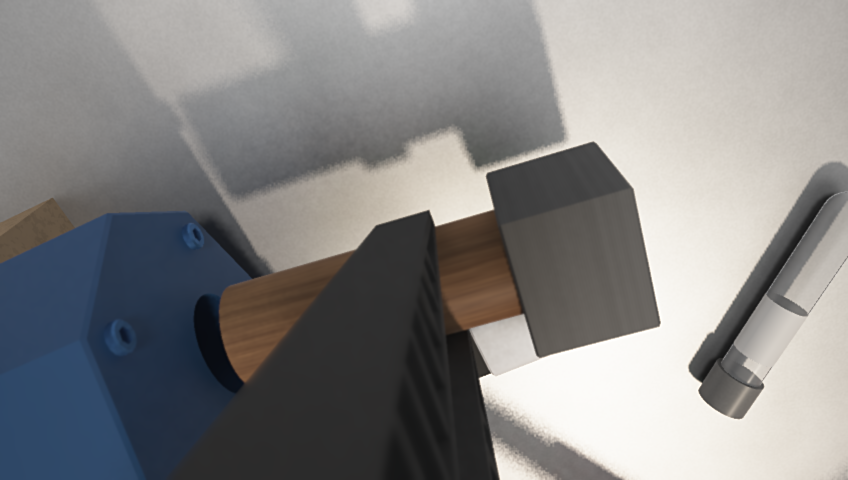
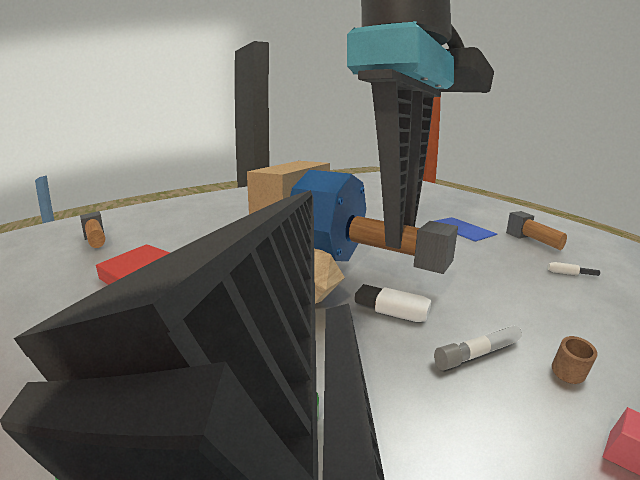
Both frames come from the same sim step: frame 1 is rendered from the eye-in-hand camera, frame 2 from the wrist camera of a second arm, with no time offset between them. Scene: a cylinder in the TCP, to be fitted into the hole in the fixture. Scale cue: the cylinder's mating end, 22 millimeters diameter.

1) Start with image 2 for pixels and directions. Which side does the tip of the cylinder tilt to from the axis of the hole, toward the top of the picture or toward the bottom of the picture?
up
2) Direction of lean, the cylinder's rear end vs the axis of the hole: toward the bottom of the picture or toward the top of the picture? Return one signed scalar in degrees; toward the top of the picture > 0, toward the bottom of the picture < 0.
-2
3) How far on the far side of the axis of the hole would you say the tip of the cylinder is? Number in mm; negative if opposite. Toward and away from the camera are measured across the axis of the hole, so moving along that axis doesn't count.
0.0
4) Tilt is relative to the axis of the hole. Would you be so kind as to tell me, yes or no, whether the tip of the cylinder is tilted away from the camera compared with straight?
Yes
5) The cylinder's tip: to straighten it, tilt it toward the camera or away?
Toward, by 7°.
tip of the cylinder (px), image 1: (244, 335)
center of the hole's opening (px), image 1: (226, 342)
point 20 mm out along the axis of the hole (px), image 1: (308, 308)
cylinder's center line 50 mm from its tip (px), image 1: (470, 272)
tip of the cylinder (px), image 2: (355, 229)
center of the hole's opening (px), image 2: (350, 228)
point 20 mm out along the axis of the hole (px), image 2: (373, 232)
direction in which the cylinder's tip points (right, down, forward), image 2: [-0.81, -0.20, 0.55]
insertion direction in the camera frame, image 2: [-0.88, -0.17, 0.44]
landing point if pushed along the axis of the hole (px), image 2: (350, 228)
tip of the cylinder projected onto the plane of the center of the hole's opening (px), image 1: (226, 342)
